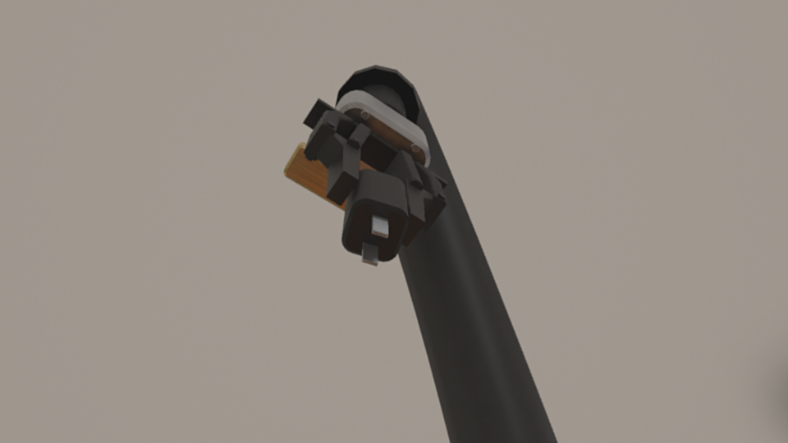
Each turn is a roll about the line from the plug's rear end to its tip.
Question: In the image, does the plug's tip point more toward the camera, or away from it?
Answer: toward

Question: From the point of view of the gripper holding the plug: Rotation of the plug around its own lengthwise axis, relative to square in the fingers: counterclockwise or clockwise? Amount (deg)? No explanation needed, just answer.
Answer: clockwise, 15.5°
